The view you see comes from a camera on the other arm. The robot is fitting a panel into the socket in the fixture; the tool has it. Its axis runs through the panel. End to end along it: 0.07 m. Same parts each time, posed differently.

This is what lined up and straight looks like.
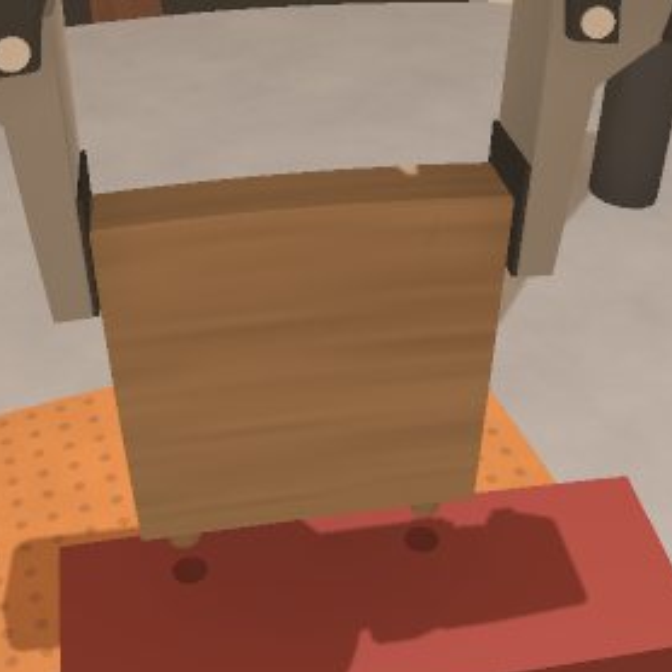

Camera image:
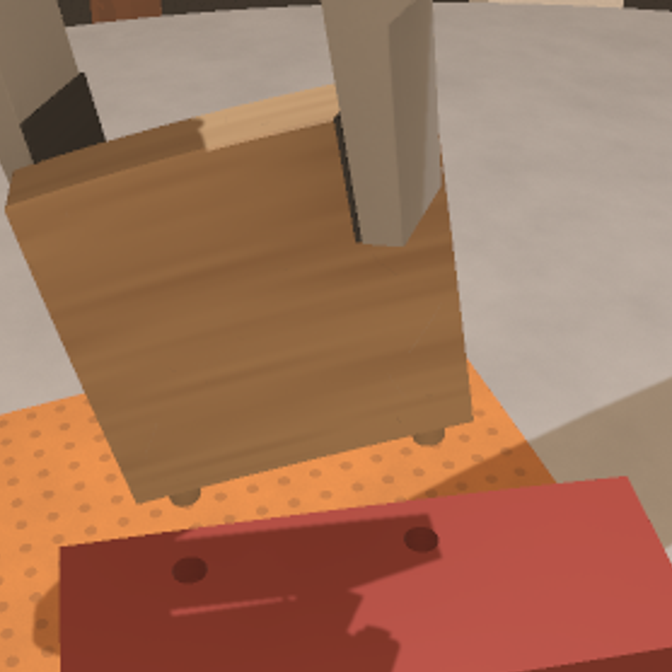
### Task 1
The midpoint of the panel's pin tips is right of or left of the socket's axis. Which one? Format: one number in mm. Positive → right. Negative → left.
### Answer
0.5
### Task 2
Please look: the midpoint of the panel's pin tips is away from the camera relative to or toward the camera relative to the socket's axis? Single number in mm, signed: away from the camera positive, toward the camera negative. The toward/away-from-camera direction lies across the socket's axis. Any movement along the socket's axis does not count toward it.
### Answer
3.3
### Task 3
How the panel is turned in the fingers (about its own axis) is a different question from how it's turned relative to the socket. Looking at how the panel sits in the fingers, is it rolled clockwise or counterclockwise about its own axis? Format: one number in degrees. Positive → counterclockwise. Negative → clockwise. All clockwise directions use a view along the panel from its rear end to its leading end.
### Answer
30
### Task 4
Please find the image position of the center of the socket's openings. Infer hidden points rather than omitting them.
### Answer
[306, 554]
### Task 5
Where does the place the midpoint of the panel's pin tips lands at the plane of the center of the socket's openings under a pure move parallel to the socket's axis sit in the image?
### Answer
[308, 541]

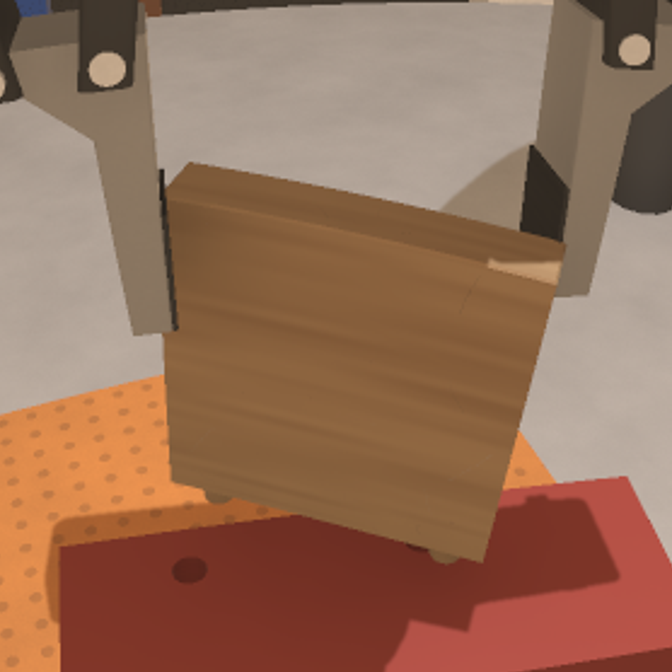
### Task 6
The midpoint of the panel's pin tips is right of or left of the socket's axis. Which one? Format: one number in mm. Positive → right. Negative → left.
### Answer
4.6
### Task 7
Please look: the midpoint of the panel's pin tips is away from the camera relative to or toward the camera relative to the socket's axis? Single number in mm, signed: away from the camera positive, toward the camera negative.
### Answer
4.1
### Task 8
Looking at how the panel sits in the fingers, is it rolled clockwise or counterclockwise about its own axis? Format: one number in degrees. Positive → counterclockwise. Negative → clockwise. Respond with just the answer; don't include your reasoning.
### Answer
-26
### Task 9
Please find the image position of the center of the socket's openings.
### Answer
[306, 554]
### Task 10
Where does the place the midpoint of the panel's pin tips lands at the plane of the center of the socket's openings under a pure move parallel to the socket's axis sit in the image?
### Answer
[329, 538]

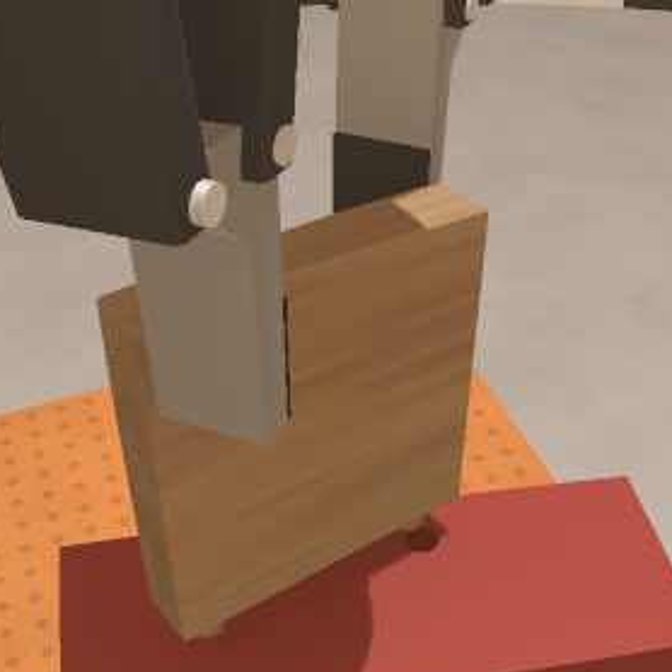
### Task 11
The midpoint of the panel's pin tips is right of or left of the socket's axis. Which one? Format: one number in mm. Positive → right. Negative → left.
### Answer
0.9
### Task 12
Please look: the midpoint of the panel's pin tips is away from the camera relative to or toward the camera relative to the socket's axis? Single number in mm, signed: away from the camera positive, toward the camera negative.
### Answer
-6.5
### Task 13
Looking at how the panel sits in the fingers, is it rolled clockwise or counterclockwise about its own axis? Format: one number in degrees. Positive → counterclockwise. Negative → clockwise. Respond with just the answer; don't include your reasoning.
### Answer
-30
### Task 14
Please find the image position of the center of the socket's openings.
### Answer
[306, 554]
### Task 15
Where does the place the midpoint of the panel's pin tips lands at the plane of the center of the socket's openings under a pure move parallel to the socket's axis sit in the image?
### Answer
[311, 579]

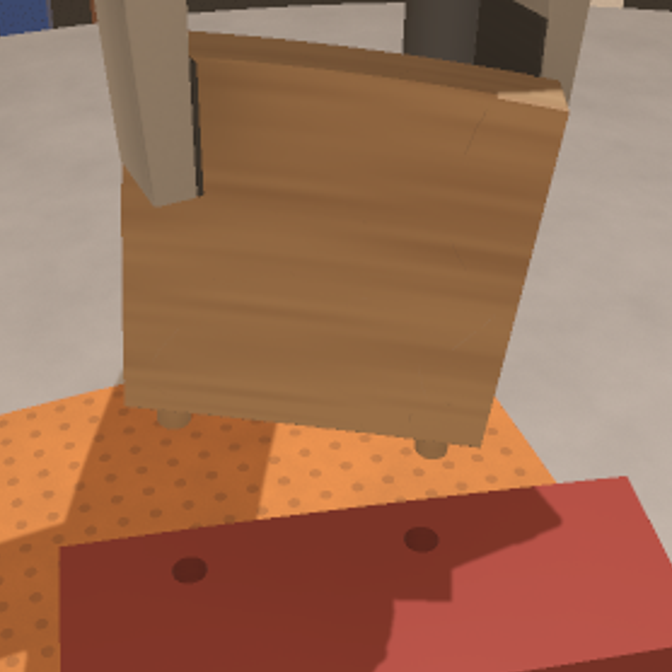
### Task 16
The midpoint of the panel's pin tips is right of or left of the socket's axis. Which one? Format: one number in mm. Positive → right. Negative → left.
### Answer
-0.3
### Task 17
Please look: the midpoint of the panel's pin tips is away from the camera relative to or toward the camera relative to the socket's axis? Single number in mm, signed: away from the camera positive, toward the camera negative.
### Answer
2.8
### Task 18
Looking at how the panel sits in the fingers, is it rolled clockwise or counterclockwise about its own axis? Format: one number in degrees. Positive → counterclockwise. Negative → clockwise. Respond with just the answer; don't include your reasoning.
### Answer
-29
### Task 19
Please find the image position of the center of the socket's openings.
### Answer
[306, 554]
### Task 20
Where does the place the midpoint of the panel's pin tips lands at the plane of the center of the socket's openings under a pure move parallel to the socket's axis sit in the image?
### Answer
[304, 543]

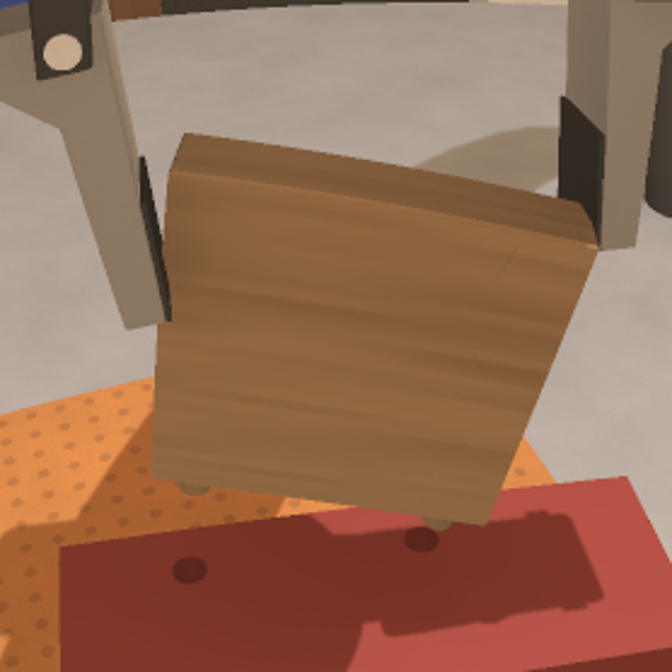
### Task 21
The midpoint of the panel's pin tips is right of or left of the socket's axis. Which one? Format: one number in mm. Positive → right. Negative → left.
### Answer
2.1
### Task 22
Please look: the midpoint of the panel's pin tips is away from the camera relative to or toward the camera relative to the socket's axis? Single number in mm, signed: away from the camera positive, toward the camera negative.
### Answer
1.4
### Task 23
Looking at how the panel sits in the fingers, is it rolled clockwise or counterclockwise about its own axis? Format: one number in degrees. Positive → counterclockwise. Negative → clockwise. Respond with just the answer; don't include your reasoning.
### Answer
-14
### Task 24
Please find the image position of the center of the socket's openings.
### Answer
[306, 554]
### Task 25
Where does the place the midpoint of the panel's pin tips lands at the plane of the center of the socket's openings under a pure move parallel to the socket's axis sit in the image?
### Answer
[317, 548]

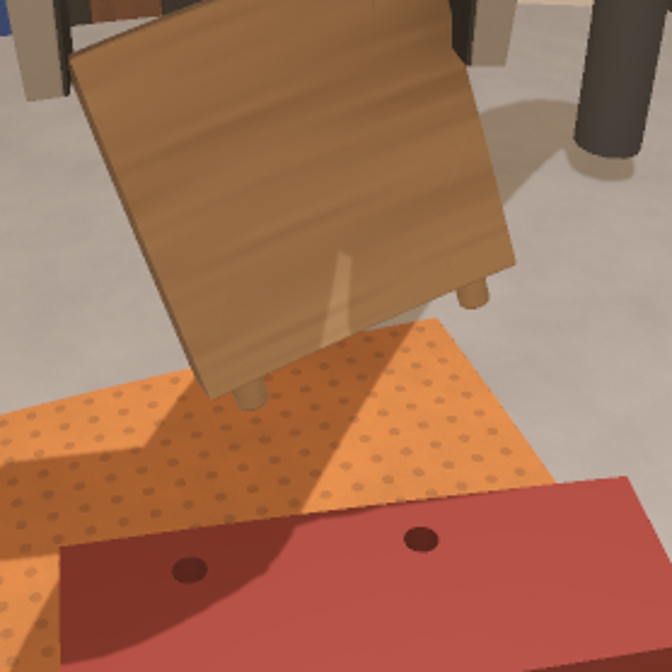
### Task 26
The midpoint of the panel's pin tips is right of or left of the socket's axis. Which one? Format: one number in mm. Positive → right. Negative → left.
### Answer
11.2
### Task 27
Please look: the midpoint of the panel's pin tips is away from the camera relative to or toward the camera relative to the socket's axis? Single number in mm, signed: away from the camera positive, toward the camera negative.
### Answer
18.3
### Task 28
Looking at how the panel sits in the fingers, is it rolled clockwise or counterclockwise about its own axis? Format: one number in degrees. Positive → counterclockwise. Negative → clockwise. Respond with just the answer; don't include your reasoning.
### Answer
11
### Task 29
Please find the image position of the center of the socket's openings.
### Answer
[306, 554]
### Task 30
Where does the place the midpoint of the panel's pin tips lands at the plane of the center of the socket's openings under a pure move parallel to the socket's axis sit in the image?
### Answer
[362, 489]

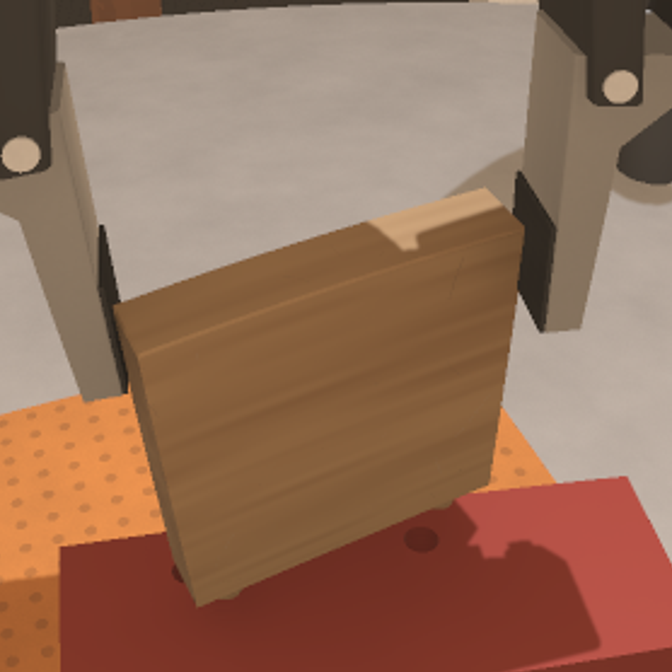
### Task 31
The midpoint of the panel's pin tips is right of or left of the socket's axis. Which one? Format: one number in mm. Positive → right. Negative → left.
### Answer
5.6
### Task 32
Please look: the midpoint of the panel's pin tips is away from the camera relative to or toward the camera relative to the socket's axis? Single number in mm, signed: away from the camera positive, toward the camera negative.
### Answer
0.9
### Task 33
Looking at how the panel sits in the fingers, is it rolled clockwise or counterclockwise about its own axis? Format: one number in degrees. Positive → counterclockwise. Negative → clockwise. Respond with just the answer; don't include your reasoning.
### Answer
16
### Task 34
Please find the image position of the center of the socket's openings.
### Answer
[306, 554]
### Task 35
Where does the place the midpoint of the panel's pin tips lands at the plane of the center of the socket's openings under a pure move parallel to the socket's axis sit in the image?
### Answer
[335, 550]
